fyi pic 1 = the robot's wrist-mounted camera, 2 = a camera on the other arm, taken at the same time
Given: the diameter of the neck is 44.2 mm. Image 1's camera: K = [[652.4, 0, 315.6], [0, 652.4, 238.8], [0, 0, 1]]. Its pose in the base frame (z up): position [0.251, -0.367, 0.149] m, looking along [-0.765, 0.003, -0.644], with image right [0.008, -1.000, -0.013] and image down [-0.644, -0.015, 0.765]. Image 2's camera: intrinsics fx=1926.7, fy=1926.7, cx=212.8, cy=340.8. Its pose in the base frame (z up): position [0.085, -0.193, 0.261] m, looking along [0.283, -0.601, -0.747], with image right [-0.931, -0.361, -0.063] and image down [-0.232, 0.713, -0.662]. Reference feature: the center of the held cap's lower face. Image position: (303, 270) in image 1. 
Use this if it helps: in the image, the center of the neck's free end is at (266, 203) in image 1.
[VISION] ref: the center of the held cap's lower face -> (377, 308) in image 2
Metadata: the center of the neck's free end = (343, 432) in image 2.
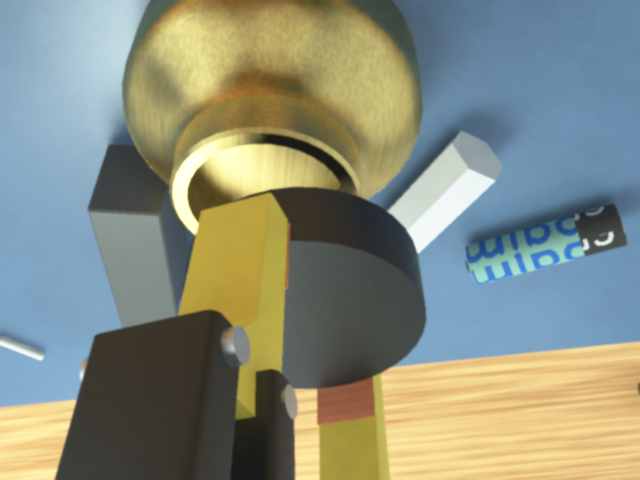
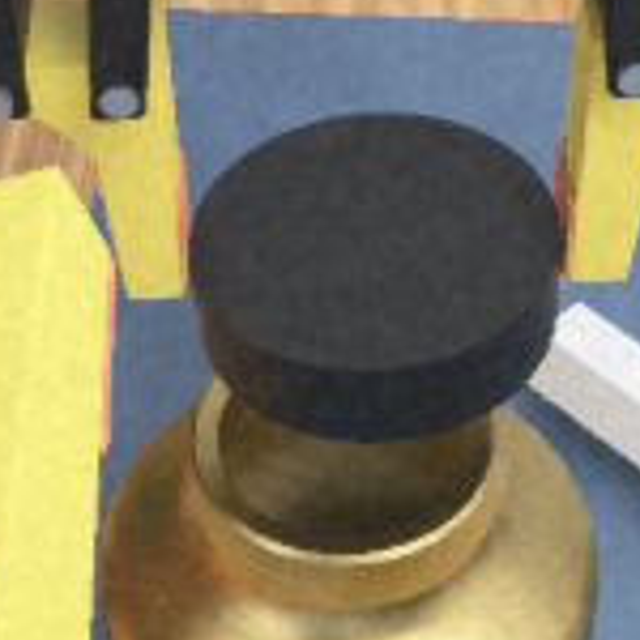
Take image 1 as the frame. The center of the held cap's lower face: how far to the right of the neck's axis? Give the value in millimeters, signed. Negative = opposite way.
9.1
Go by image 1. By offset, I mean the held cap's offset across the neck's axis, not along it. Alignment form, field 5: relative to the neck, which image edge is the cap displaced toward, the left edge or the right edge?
Right edge
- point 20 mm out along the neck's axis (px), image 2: (341, 339)
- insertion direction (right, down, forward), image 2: [0.06, 0.66, 0.75]
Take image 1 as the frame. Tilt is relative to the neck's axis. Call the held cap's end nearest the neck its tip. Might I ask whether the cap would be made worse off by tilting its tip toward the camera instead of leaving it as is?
No
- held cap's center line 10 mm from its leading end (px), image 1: (302, 308)
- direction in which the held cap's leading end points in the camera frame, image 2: [0.11, 0.68, 0.72]
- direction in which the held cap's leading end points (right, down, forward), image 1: [0.00, -0.73, 0.69]
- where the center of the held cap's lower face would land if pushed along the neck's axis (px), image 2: (377, 390)
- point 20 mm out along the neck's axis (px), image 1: (260, 273)
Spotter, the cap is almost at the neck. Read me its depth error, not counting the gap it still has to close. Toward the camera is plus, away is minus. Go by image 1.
-1.5 mm
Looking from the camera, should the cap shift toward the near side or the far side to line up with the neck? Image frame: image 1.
Near side
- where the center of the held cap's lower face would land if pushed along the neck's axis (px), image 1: (305, 210)
